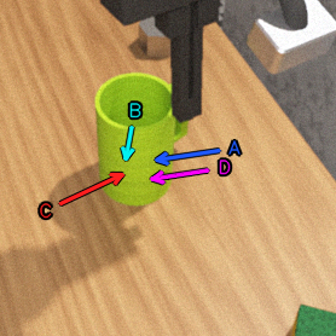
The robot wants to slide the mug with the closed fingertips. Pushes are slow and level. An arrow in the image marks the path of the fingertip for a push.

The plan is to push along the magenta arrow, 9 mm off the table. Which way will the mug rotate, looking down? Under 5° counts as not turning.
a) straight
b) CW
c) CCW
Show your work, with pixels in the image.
The push goes from (207, 170) to (152, 178).
In the image, it goes mostly left.
The center of mass is at (140, 141). Projected to the push's height, it's at (140, 167).
The push's line passes below the center of mass.
Pushing left, below the center of mass, turns it clockwise.
Answer: b
